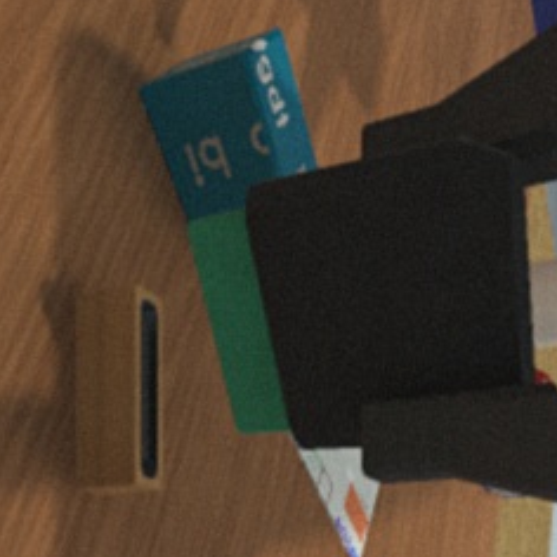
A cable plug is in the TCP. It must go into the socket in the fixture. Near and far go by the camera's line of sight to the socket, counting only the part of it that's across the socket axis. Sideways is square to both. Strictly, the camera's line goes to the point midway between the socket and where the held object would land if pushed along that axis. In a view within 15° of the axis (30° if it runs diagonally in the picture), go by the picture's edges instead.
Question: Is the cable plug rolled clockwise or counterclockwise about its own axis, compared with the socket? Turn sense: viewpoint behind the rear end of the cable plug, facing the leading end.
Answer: counterclockwise
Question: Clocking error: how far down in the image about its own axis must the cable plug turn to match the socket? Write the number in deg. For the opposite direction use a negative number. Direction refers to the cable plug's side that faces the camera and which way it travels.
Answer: -31
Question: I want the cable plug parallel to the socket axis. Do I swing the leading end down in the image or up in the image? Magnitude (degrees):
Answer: down, 2°
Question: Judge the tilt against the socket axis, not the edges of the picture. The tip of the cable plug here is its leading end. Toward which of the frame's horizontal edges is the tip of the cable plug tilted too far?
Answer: Toward the top edge
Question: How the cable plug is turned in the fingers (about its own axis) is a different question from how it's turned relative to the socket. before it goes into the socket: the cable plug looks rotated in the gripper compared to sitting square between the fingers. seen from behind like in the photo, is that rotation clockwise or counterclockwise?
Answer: counterclockwise
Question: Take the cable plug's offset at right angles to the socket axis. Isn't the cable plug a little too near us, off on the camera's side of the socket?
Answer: Yes
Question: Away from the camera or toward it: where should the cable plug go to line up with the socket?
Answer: Away from it
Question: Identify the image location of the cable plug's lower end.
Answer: [219, 332]
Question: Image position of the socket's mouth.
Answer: [149, 389]
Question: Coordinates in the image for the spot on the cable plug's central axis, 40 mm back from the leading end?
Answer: [503, 296]
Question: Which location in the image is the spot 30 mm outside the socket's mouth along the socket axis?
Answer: [313, 365]
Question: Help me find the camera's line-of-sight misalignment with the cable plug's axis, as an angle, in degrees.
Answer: 58°
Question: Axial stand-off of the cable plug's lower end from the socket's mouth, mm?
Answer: 21.0 mm
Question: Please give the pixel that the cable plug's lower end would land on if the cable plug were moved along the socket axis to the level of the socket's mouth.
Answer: [101, 353]
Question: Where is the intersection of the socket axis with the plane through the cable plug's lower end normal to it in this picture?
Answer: [260, 373]
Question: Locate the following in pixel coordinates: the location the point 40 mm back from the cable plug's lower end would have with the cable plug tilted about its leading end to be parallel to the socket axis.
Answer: [506, 283]
